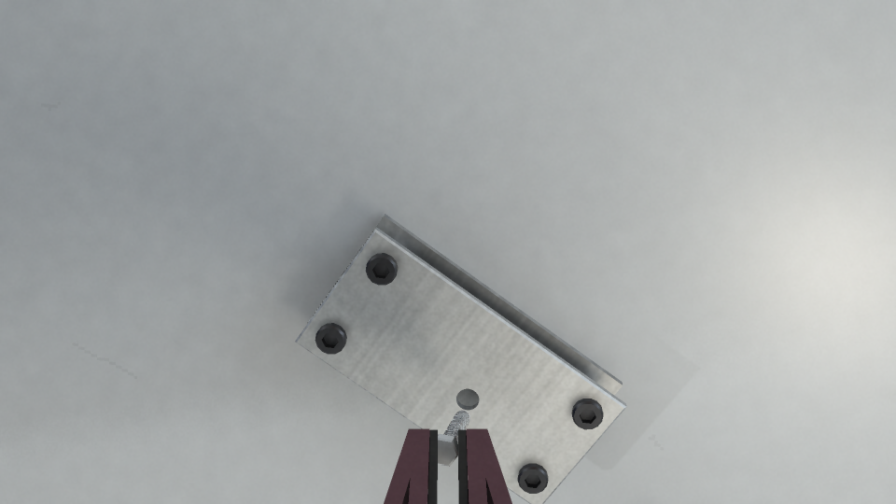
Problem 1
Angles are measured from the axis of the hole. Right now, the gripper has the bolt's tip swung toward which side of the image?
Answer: Right
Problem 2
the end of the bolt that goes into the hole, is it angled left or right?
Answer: right
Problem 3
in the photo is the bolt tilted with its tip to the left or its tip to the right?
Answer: right
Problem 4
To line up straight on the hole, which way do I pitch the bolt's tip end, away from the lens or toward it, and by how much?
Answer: Toward the lens, 5°
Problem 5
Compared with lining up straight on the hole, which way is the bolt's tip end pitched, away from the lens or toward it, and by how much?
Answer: Away from the lens, 5°
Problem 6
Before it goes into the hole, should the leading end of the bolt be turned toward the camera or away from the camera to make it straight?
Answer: toward
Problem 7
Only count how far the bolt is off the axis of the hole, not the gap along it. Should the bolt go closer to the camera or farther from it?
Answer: Farther
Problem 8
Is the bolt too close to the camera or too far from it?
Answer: Too close
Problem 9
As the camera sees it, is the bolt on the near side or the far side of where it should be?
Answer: the near side
